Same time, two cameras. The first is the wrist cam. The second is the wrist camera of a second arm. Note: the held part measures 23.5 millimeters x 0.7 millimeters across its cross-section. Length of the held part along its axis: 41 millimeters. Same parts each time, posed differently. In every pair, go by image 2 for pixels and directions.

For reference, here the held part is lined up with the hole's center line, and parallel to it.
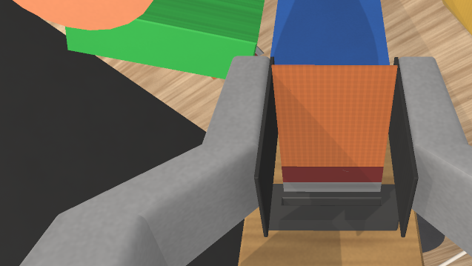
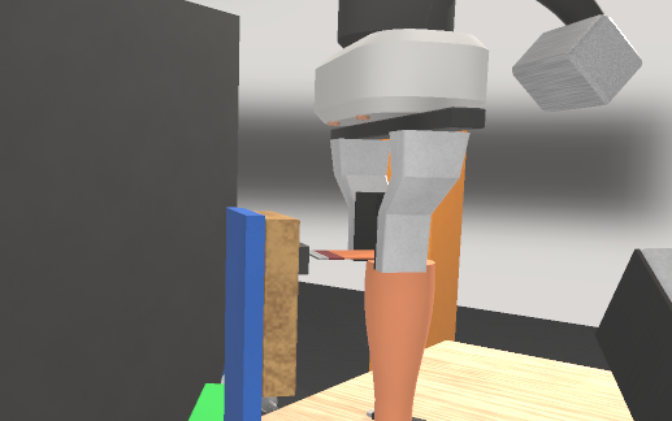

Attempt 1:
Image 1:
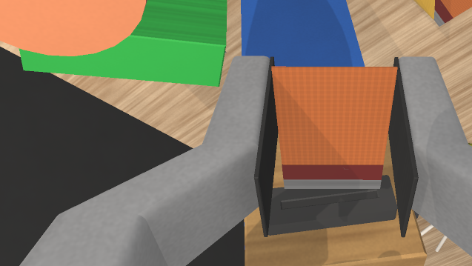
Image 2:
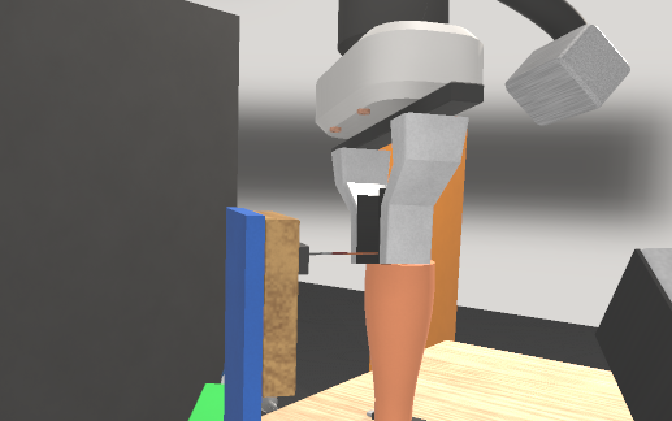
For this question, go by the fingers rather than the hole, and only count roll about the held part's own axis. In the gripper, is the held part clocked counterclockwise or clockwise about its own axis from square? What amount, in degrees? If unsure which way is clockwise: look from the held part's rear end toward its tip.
0 deg
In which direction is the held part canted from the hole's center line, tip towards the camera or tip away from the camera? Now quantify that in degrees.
0 deg
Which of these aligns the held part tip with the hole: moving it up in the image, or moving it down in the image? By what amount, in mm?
0 mm
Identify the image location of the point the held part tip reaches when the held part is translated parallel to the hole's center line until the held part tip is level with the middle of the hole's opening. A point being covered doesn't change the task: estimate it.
(298, 253)
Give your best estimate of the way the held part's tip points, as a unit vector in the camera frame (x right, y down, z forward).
[-0.97, 0.01, -0.24]

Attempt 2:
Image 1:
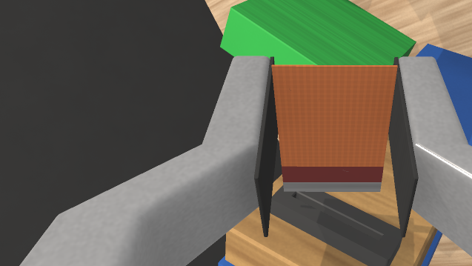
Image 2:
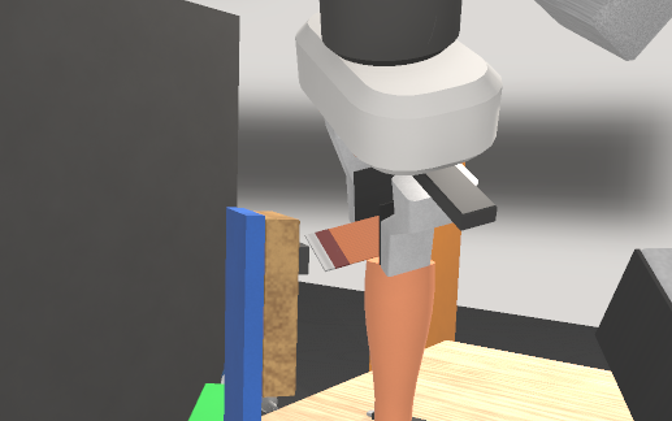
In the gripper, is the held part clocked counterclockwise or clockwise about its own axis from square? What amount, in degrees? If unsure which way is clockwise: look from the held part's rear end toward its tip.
0 deg
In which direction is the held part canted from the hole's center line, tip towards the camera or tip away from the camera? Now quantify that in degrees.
Away, 3 deg
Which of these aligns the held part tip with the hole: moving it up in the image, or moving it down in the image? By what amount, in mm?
Down, 1 mm
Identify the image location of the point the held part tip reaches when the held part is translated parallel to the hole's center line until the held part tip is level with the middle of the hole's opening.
(296, 252)
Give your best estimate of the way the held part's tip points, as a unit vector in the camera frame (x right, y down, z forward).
[-0.95, 0.26, -0.18]

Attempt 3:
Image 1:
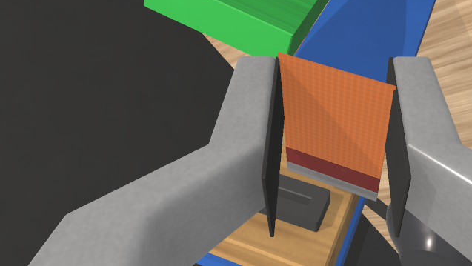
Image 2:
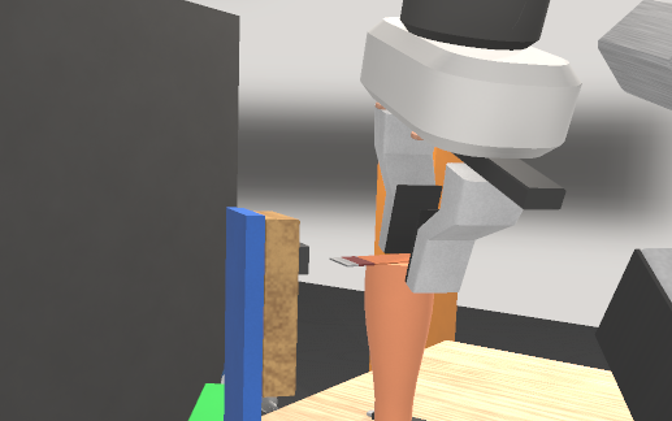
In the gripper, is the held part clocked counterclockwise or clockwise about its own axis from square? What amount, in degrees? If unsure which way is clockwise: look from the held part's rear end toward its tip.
Clockwise, 22 deg
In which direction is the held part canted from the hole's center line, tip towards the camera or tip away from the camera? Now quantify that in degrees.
Away, 2 deg
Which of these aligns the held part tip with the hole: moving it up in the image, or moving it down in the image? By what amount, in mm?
Up, 3 mm
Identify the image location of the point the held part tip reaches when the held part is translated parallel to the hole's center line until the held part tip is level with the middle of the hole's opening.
(310, 262)
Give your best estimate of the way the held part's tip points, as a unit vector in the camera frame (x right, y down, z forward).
[-0.98, 0.06, -0.20]
